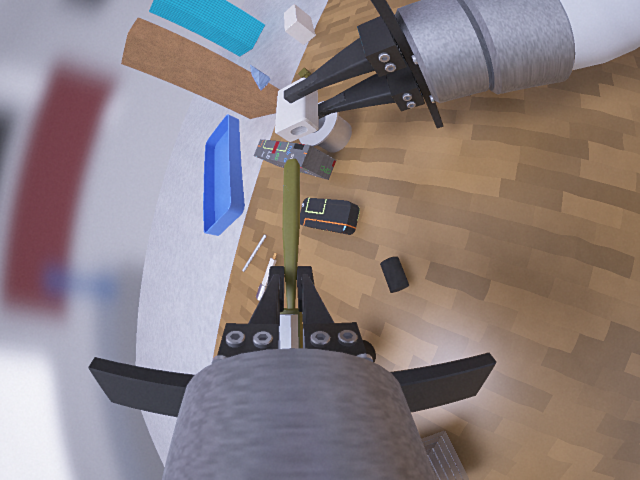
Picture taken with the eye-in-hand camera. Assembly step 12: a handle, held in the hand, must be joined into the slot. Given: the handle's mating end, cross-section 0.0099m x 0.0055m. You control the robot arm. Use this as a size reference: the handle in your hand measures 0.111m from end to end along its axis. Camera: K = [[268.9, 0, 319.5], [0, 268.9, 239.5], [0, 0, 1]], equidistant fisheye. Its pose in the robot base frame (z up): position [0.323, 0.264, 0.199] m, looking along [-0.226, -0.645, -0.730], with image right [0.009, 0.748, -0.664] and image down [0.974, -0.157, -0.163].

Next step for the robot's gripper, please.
Turn the handle 16° anticlockwise, as seen from its rear end. Move the handle 4 mm to the right and 4 mm away from the viewer. Then guide it straight in.
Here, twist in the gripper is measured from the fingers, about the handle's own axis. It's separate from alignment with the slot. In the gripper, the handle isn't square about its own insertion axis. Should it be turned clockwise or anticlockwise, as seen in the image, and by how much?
clockwise, 24°
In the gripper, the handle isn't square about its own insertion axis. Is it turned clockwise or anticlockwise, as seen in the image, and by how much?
anticlockwise, 24°
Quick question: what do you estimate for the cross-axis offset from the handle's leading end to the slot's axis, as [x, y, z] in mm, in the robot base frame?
[-0.1, -0.3, -5.6]
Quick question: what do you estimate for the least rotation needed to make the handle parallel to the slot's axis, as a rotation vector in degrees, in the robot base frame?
[0, 0, 0]
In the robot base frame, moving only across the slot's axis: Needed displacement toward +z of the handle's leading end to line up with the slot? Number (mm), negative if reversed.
-6
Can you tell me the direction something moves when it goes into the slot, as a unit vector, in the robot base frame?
[-1.00, 0.00, 0.01]
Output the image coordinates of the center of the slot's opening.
[298, 130]
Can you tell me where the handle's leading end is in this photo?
[292, 160]
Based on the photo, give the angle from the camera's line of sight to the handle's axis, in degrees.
61
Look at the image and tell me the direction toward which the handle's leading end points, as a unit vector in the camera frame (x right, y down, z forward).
[-0.02, -0.98, 0.22]
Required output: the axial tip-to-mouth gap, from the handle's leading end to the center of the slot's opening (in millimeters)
25
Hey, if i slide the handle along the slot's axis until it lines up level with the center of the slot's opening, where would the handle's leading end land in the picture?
[293, 127]
